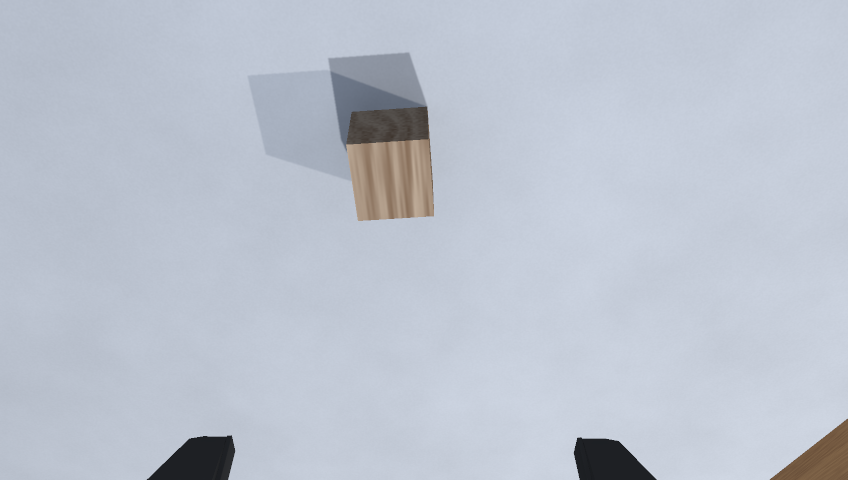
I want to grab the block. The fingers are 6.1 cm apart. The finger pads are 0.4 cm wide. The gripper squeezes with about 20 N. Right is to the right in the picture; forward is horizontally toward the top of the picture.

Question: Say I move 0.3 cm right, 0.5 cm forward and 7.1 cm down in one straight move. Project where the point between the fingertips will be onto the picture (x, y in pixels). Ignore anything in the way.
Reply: (420, 203)

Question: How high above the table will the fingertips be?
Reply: 3.4 cm

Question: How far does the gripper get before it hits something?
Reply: All the way

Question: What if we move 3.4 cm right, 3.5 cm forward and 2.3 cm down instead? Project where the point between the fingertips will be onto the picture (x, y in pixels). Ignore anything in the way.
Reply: (595, 208)

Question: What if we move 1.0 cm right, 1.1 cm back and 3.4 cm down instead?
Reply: (452, 348)

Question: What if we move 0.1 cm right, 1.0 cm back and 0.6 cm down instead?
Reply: (409, 448)

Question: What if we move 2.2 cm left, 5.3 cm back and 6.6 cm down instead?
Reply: (338, 373)
